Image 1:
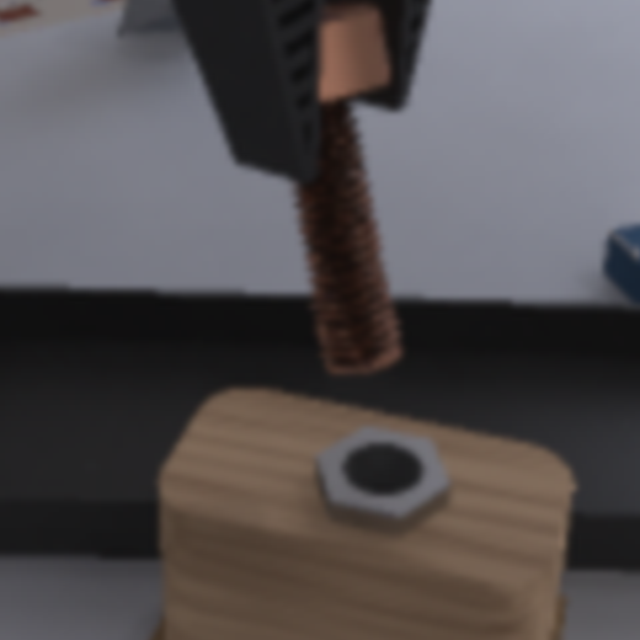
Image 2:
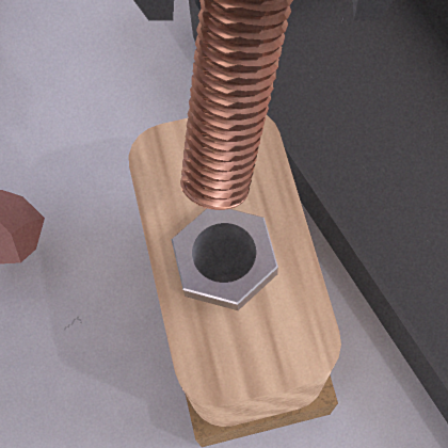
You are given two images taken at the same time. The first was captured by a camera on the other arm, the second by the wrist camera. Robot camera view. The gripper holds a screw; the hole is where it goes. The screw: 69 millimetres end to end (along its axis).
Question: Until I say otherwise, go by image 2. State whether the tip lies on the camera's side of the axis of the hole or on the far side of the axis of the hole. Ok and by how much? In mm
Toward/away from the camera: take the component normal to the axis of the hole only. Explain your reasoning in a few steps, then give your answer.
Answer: Image 2: tip at [214, 187], hole at [224, 252]
Image 1: tip at [363, 361], hole at [382, 468]
Let g be the gap along the axis, d the offset away from image 2's camera, and s the offset to the right in image 2
s ≈ -0.4 mm
In image 2 it looks 14.7 mm out along the axis: 0.38 g + 0.92 d = 14.7
In image 1 it looks 20.8 mm out along the axis: 0.76 g + 0.22 d + 0.61 s = 20.8
Solving: g = 26.2 mm, d = 5.2 mm
Answer: 5.2 mm to the far side

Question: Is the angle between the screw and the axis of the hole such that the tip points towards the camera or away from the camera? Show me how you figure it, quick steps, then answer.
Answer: Tip at [214, 187]
30 mm back along its center line: [235, 67]
If it were straight, that would be at [204, 108]
The difference has a component of 45.2 px away from the camera
At about 4.64 px/mm, that's 45.2 / 4.64 = 9.7 mm
Its top leans asin(9.7 / 30) = 19° that way, so its tip points towards the camera
Answer: towards
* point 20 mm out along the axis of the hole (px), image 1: [387, 391]
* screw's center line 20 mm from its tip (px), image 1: [345, 264]
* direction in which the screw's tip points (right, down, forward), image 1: [0.18, 0.97, 0.18]
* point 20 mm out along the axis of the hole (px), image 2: [220, 219]
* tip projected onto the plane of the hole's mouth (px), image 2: [220, 234]
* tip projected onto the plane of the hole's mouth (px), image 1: [359, 462]
